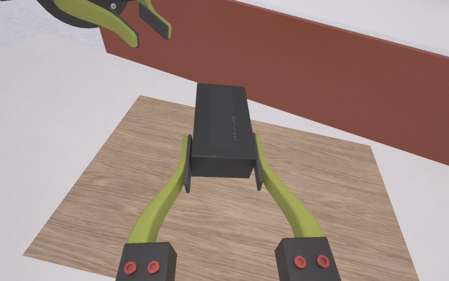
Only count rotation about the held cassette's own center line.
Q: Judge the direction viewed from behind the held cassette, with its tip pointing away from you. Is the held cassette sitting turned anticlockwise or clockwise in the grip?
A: Clockwise
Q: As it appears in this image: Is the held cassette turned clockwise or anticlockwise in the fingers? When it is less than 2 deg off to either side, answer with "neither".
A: Clockwise
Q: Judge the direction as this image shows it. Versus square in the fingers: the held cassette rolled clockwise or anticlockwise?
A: Clockwise
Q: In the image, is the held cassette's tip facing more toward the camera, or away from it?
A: Away
